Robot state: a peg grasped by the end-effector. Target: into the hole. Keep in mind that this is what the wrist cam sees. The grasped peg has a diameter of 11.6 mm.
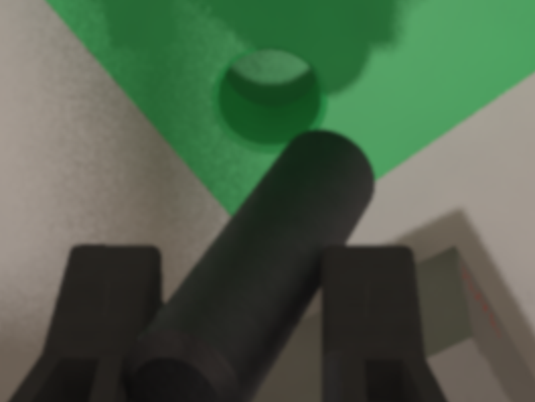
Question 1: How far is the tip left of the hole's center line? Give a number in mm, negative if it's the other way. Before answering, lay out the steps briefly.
Tip at (330, 170), hole at (269, 100)
Gap along the axis ≈ 17.9 mm
Pushed straight in, it lands at (328, 101)
Its miss has a component of 59.5 px right
Scale that way ≈ 7.86 px/mm
Offset = 59.5 / 7.86 = 7.6 mm
So: -7.6
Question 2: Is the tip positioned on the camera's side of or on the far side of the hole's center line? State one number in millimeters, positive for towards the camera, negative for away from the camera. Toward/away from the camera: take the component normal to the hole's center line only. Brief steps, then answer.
Tip at (330, 170), hole at (269, 100)
Gap along the axis ≈ 17.9 mm
Pushed straight in, it lands at (328, 101)
Its miss has a component of 0.8 px towards the camera
Scale that way ≈ 7.24 px/mm
Offset = 0.8 / 7.24 = 0.1 mm
So: 0.1
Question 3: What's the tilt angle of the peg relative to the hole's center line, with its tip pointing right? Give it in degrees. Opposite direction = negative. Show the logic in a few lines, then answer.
Tip at (330, 170)
30 mm back along its center line: (237, 307)
If it were straight, that would be at (335, 323)
The difference has a component of 97.6 px left
At about 10.38 px/mm, that's 97.6 / 10.38 = 9.4 mm
Its tail end leans asin(9.4 / 30) = 18° that way, so its tip points right
So: 18
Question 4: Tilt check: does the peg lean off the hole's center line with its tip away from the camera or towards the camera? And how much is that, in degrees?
1° away
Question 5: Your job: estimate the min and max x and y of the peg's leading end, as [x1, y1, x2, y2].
[296, 136, 365, 203]
